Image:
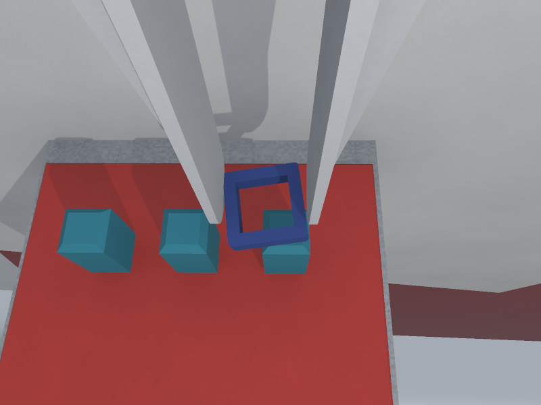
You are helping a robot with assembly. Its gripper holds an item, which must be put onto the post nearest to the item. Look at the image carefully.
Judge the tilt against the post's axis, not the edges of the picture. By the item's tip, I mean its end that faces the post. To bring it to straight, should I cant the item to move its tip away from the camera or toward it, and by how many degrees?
Tip toward the camera, 4°
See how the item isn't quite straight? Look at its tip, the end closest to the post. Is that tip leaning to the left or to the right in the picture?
Right
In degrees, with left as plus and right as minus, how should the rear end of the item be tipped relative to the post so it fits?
-6°
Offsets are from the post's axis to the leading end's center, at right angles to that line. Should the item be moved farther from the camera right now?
No
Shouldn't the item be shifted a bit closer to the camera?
Yes
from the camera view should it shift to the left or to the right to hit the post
to the right
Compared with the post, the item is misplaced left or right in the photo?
Left
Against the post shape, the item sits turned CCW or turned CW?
CCW
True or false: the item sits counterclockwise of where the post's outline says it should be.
True.
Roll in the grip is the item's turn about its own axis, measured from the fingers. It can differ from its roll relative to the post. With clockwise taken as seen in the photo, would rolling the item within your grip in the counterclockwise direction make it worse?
Yes
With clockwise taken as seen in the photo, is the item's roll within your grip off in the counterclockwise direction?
Yes
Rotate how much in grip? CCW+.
-7°
